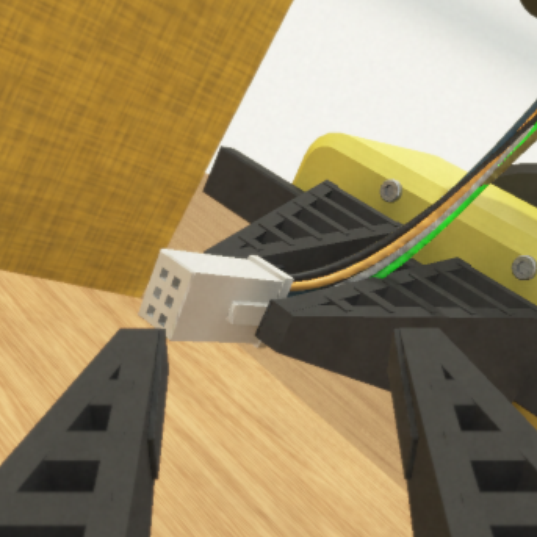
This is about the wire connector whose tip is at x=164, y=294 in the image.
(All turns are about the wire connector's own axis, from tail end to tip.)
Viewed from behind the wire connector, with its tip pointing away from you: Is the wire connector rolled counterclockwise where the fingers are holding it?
No
